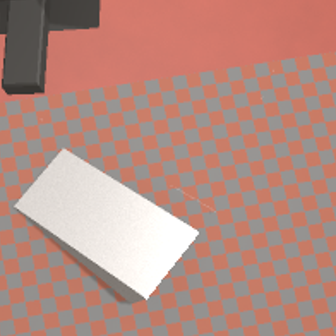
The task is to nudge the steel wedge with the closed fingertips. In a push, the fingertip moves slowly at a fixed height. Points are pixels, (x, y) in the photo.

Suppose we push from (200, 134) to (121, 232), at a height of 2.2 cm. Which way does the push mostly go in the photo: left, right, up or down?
down

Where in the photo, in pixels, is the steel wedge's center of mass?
(117, 235)

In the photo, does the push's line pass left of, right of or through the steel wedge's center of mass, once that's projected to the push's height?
Through it

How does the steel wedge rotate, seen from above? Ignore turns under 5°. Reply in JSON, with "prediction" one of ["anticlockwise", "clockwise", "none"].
{"prediction": "none"}
